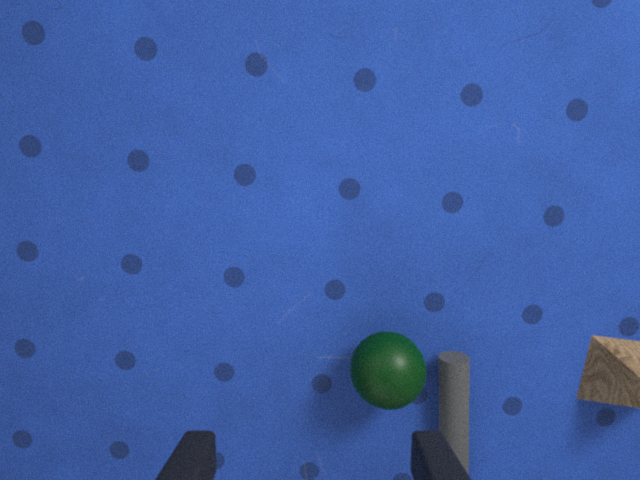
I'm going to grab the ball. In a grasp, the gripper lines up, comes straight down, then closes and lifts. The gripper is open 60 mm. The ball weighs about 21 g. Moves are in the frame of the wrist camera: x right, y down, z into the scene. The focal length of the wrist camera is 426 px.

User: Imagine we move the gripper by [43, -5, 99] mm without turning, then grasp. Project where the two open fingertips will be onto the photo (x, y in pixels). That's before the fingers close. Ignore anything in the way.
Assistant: [340, 351] and [450, 351]

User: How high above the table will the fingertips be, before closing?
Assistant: 21 mm

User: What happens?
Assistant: It's held firmly, and lifts cleanly.

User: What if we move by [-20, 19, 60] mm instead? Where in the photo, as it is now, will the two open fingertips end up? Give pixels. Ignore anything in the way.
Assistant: [203, 428] and [337, 428]
